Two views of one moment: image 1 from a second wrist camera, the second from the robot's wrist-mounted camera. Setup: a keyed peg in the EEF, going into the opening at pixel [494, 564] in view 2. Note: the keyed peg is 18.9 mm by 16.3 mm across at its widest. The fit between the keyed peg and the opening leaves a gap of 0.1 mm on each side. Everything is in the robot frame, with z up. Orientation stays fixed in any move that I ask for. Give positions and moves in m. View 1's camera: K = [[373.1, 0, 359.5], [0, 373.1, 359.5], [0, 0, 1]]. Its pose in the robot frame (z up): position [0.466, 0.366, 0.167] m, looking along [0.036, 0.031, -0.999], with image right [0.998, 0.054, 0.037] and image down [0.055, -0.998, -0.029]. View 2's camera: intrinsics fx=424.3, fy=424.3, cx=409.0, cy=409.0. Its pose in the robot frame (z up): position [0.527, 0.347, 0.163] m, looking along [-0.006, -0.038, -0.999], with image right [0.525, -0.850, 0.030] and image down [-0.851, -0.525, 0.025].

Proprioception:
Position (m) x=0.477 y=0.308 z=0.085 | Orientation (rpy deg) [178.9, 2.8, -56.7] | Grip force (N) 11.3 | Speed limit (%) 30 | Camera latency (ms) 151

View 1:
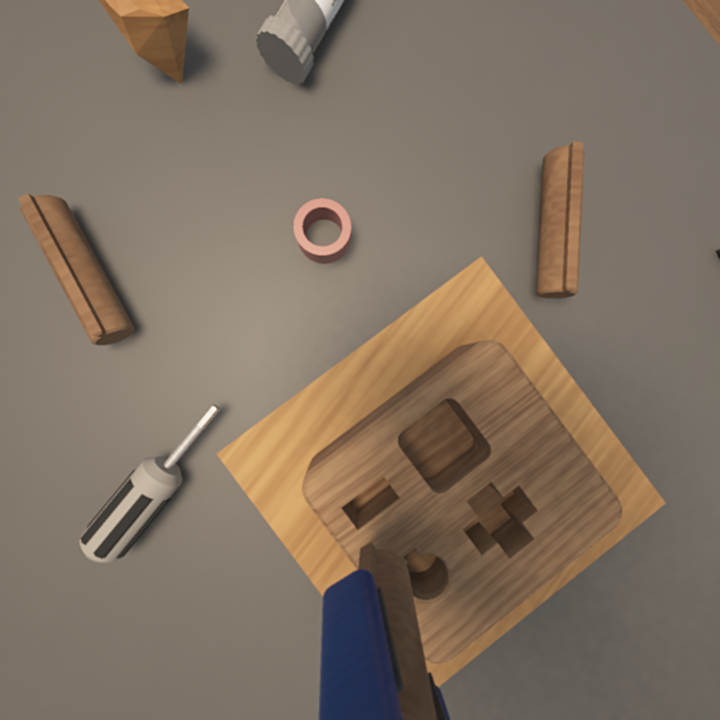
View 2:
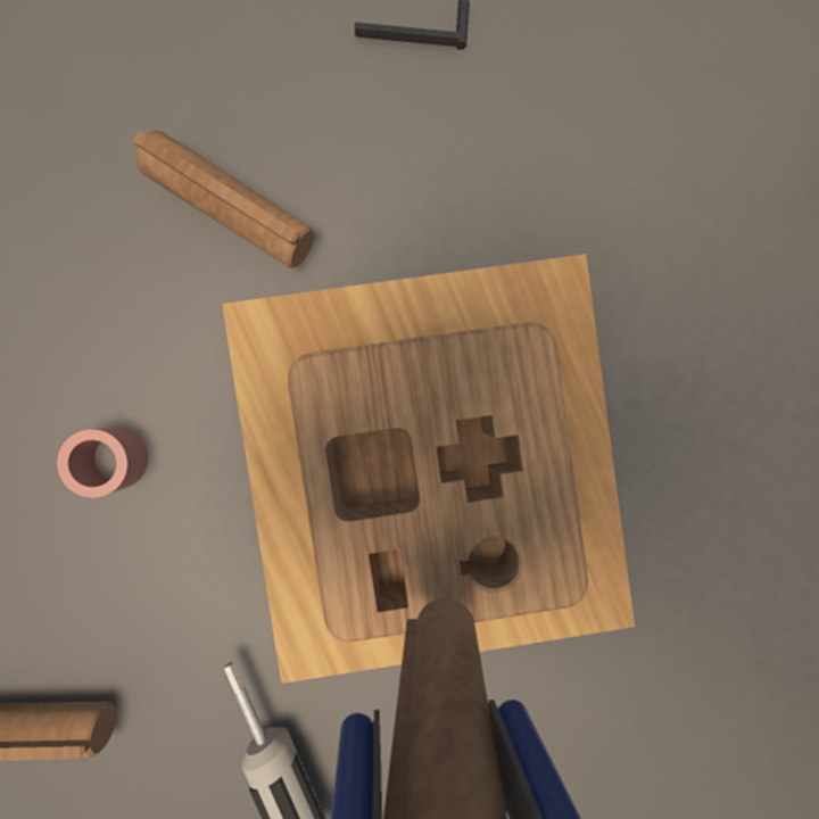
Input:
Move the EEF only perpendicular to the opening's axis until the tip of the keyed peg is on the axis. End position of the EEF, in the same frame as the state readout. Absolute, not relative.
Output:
x=0.495 y=0.299 z=0.085

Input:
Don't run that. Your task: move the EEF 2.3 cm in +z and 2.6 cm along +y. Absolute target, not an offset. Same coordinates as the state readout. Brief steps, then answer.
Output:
Now at x=0.477 y=0.308 z=0.085
Move by x=0.000 y=0.026 z=0.023
x: 0.477 + 0.000 = 0.477
y: 0.308 + 0.026 = 0.334
z: 0.085 + 0.023 = 0.108
=> x=0.477 y=0.334 z=0.108

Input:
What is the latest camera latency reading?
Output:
151 ms
